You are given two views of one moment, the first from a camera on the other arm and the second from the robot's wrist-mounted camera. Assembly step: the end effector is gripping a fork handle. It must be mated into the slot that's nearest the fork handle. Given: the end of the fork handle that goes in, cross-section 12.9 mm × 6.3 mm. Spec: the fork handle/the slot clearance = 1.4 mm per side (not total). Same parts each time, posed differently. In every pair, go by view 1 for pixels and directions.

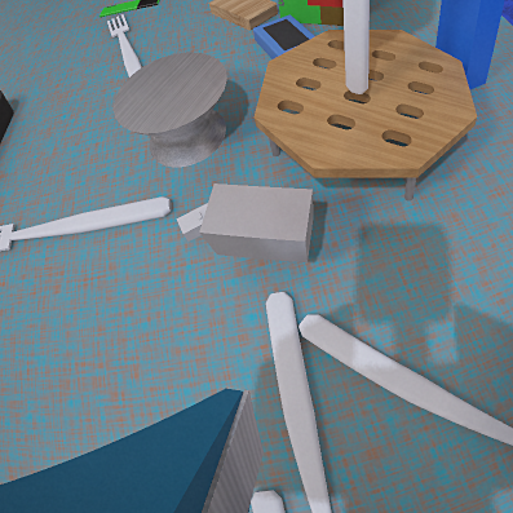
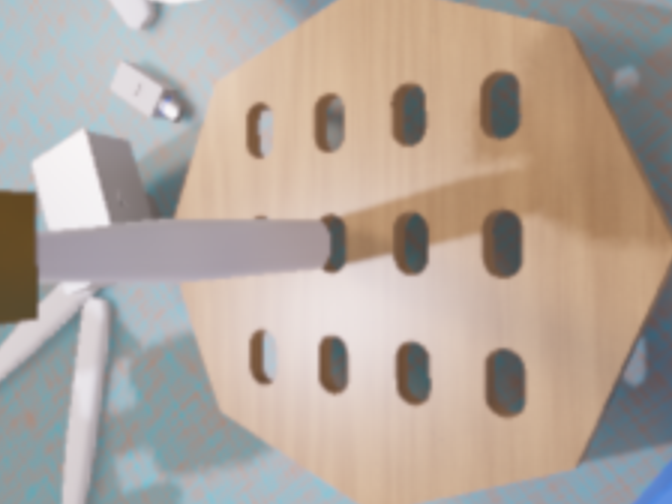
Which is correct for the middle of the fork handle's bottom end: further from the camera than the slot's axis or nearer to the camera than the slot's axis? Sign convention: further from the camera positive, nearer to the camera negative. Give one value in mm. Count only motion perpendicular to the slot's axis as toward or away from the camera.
0
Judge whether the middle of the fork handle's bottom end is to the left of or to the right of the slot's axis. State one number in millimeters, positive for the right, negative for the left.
0
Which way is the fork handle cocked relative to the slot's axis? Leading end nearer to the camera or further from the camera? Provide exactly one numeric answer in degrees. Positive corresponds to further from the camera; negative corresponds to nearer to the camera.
0
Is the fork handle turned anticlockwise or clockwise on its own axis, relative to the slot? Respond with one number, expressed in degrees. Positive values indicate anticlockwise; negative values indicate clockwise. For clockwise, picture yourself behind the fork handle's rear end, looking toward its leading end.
0
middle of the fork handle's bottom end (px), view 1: [357, 91]
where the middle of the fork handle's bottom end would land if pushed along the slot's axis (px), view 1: [357, 96]

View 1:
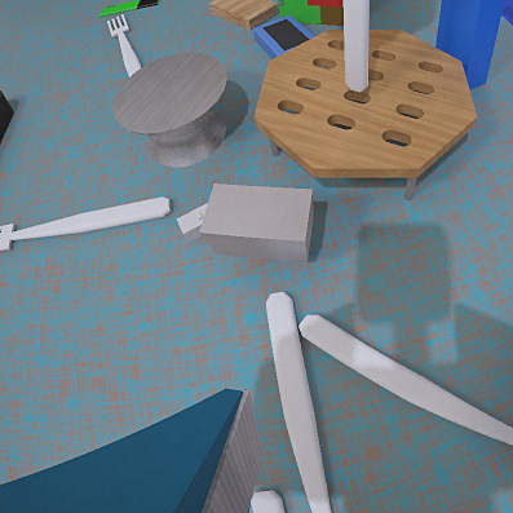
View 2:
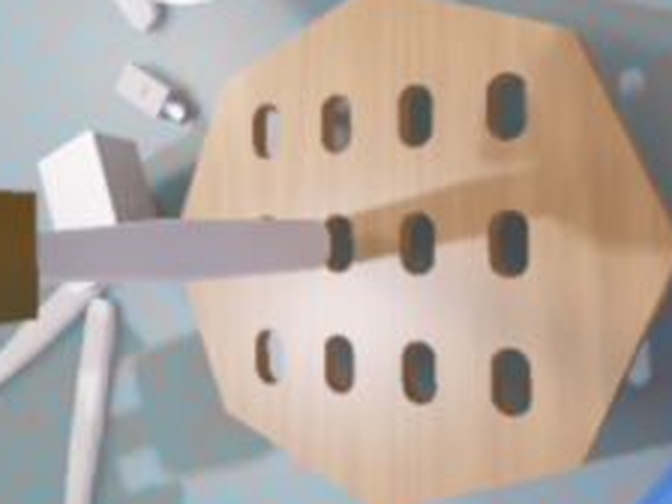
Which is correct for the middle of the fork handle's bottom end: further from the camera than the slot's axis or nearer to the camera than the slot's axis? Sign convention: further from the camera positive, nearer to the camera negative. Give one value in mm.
-1
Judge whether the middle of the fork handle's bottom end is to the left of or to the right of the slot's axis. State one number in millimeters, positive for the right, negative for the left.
0
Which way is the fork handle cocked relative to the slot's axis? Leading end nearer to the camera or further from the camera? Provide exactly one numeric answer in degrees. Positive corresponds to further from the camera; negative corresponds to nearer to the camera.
0
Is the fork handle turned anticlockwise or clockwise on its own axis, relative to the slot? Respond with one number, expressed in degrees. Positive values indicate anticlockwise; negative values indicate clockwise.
0
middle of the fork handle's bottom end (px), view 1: [356, 88]
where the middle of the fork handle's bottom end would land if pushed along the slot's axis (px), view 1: [356, 97]
